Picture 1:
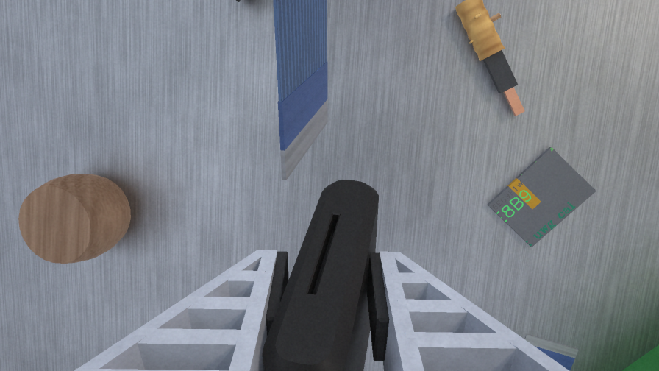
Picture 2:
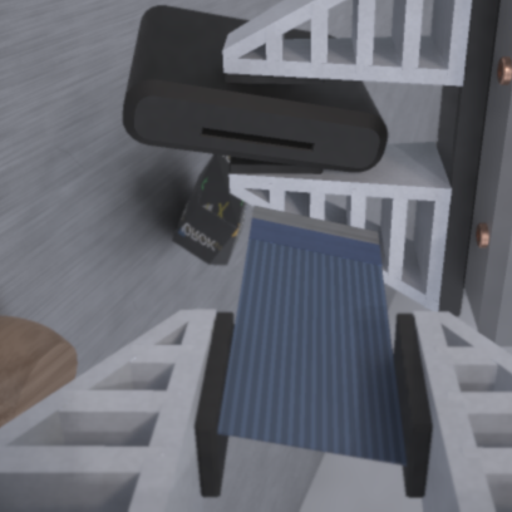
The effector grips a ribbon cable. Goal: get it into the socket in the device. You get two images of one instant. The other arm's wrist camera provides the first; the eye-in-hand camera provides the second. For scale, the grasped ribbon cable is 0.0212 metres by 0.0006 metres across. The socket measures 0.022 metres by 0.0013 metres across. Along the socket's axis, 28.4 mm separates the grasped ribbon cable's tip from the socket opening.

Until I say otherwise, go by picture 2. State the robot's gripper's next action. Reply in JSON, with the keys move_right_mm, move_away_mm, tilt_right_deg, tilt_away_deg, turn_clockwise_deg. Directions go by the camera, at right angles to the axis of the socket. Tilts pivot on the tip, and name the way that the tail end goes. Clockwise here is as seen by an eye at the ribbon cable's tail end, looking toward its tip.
{"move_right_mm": -7.0, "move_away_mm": -3.0, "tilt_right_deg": 8, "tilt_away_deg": 3, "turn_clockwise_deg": -1}
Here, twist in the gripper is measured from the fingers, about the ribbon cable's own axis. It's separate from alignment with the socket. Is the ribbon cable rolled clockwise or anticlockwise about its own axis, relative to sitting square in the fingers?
Clockwise
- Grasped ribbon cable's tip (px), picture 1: [308, 147]
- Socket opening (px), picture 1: [325, 249]
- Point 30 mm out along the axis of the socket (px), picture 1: [320, 112]
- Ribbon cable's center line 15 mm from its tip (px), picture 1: [305, 39]
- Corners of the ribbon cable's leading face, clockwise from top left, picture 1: [323, 123], [327, 123], [287, 179], [283, 178]
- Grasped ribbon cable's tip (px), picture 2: [316, 220]
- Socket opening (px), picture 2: [258, 139]
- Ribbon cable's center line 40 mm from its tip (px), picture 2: [314, 391]
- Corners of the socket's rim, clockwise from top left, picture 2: [202, 128], [313, 144], [311, 150], [201, 134]
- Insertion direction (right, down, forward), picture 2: [-0.16, -0.50, 0.85]
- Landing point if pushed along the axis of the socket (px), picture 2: [296, 145]
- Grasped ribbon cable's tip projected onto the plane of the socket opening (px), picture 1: [315, 278]
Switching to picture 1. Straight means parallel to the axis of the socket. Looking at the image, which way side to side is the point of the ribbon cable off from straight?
Left
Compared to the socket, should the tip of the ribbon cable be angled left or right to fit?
Right.
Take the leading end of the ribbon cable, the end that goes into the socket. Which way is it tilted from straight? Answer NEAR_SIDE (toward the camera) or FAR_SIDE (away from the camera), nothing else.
NEAR_SIDE
